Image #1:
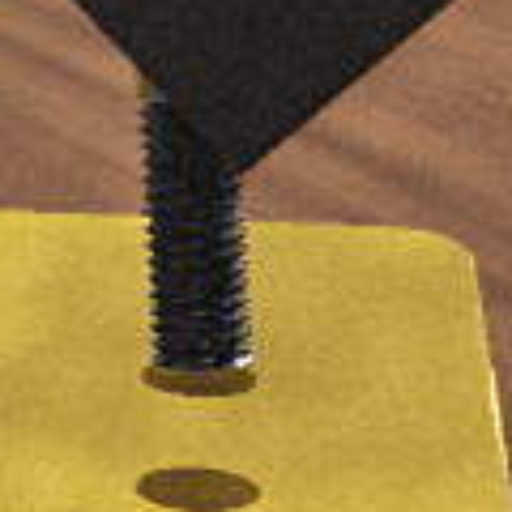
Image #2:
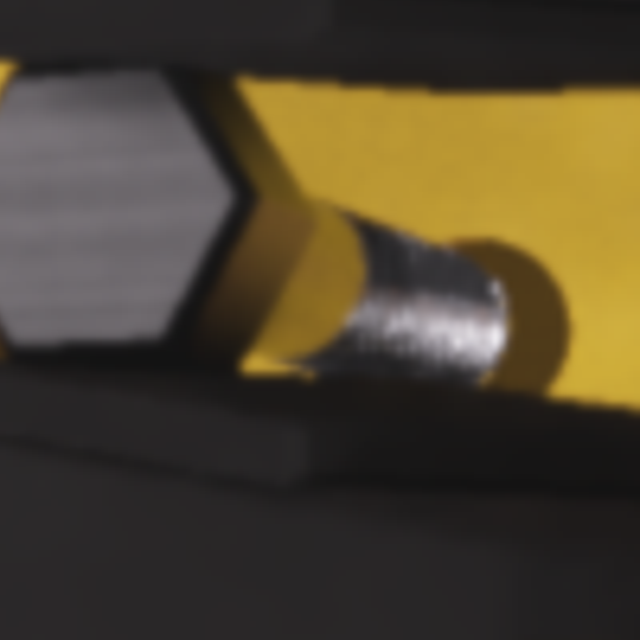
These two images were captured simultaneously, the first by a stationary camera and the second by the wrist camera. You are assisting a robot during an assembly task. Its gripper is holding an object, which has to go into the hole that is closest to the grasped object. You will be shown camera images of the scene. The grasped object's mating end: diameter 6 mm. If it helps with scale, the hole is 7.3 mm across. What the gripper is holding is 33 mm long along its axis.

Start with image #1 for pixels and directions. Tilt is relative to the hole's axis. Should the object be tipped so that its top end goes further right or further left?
right

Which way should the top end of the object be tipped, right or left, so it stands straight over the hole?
It should be tipped right.

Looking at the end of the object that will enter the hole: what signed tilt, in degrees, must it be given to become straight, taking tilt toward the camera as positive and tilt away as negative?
-7°
